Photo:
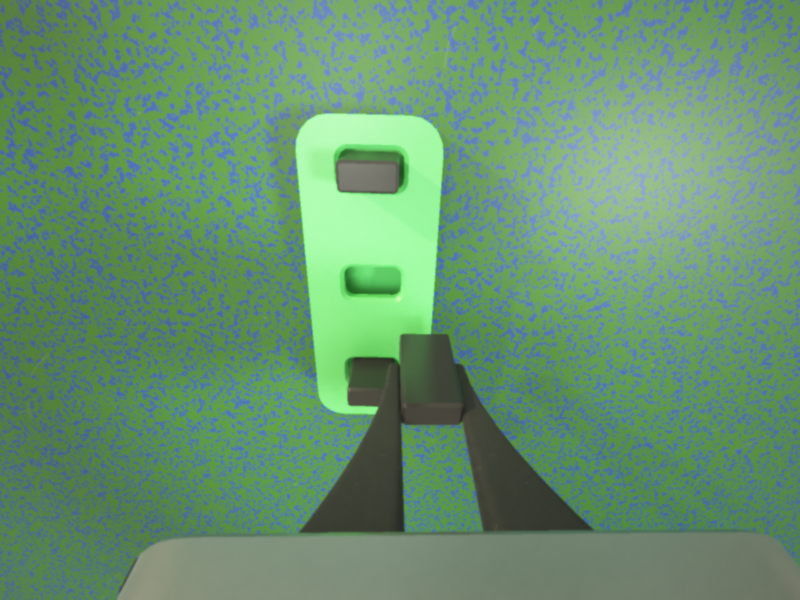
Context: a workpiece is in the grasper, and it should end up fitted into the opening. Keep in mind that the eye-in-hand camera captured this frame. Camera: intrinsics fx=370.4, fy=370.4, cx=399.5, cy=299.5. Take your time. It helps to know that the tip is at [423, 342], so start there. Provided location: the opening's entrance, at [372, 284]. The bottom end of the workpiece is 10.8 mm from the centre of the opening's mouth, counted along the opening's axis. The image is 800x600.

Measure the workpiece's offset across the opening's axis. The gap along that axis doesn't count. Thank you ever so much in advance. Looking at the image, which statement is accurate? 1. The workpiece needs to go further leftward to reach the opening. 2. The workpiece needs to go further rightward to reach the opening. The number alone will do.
1
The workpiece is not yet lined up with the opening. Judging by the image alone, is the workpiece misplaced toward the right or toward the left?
Toward the right
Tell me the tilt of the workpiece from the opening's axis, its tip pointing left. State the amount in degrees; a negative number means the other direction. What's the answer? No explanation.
1
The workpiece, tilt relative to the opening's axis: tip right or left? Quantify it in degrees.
Left, 1°
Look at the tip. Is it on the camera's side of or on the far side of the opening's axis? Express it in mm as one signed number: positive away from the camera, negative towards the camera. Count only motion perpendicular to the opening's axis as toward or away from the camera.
18
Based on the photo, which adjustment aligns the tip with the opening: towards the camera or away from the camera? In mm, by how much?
Towards, 18 mm
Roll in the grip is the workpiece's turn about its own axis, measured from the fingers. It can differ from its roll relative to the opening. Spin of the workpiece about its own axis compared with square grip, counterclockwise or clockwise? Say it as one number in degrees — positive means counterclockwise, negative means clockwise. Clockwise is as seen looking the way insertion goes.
0
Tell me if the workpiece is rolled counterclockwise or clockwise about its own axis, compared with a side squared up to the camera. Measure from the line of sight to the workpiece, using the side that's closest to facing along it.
Clockwise
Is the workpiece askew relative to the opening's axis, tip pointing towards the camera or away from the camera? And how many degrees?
Towards, 6°
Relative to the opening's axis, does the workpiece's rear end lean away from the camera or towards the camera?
Away
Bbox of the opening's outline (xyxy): [343, 267, 401, 299]
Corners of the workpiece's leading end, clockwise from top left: [401, 334], [446, 334], [444, 350], [401, 349]
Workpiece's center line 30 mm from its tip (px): [431, 406]
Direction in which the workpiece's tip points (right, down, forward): [-0.02, -0.53, 0.85]
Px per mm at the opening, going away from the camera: 2.5
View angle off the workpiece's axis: 39°
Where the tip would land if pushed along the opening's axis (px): [422, 327]
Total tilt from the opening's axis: 6°
